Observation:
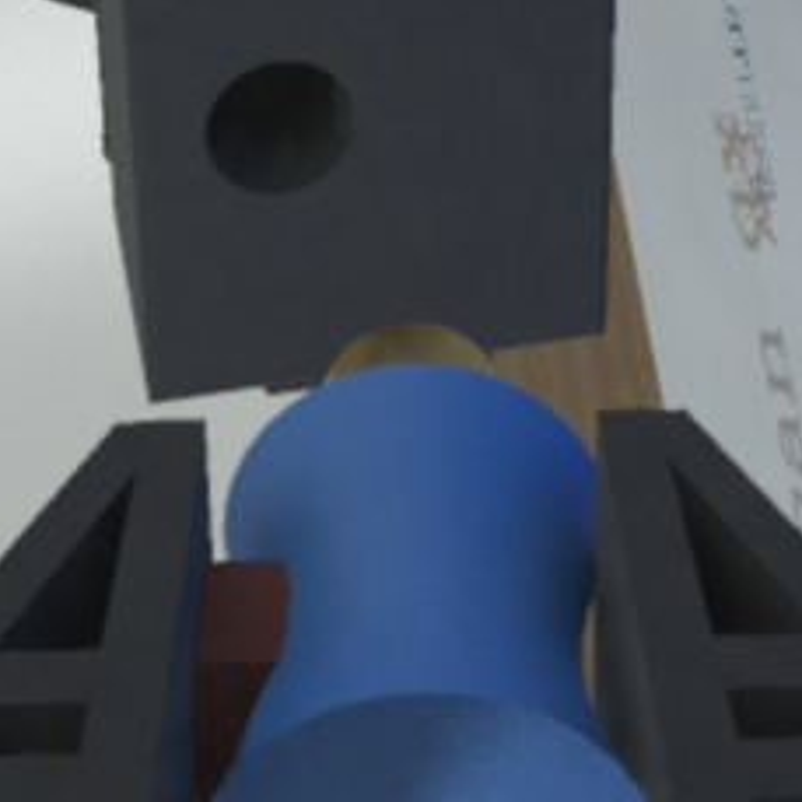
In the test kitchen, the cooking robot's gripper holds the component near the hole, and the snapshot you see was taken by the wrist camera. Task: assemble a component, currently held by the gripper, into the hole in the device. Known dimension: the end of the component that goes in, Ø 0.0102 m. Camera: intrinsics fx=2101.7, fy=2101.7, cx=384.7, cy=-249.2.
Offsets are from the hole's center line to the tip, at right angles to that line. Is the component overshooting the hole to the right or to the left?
right

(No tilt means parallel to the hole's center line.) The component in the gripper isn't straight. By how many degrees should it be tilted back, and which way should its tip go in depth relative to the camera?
8°, tip toward the camera

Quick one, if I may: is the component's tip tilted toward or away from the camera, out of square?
Away

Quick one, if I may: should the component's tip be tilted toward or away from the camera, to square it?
Toward

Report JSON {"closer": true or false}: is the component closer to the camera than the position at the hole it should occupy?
{"closer": false}

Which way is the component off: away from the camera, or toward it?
away

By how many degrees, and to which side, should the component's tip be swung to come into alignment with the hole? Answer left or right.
11 degrees, left
